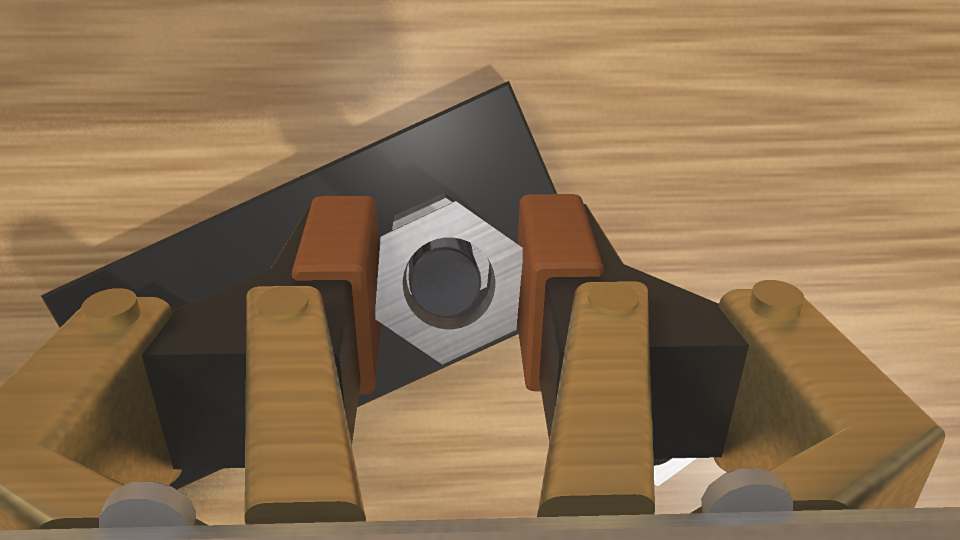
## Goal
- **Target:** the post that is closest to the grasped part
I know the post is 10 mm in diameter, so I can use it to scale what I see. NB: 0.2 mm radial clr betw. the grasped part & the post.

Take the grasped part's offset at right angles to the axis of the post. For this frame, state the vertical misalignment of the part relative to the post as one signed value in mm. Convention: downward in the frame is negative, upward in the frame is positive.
+2.9 mm
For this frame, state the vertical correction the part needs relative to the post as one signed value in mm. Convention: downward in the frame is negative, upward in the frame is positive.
-2.9 mm
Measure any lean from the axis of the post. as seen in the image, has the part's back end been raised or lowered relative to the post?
it's been raised.
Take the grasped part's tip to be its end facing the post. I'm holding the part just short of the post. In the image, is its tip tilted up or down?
Down
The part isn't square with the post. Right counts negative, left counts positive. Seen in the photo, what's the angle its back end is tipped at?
2°
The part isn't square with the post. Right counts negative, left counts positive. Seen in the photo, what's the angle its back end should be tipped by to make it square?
-2°
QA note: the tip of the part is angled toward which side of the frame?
Right
